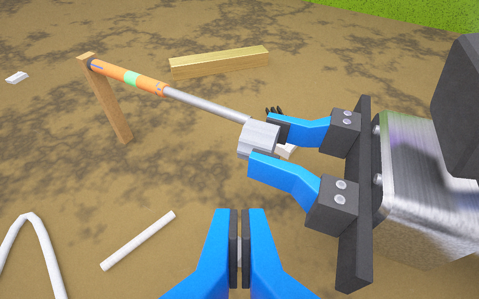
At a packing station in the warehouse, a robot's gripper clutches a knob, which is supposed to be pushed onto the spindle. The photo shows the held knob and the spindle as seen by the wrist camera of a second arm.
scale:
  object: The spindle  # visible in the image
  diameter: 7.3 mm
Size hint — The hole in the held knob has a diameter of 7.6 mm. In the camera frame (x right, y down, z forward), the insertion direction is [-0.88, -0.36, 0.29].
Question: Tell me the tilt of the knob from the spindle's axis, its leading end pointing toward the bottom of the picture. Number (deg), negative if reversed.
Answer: 5
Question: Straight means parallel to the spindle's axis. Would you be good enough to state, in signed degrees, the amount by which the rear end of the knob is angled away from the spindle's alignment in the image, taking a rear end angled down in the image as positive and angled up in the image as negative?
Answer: -5°
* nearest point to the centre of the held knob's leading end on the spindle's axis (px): x=252, y=122
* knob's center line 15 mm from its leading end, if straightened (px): x=266, y=146
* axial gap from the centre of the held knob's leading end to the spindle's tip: 2 mm
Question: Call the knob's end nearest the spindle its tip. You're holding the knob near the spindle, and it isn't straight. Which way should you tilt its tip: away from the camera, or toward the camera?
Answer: away
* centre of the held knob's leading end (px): x=244, y=137
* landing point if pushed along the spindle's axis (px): x=240, y=136
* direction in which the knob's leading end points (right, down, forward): [-0.94, -0.28, 0.21]
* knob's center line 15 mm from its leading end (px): x=267, y=144
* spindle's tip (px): x=249, y=121
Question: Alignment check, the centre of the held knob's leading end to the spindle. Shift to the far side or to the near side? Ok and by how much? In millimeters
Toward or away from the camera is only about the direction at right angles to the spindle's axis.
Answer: far side, 6 mm
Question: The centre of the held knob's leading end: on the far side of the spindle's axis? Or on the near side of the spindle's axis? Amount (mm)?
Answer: near side, 6 mm
